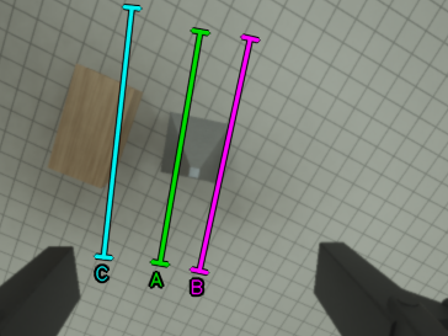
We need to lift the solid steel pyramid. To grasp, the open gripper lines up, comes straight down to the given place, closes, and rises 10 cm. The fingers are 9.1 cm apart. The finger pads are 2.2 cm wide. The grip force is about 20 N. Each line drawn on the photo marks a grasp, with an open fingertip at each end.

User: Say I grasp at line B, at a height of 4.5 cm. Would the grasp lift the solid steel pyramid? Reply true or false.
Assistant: true
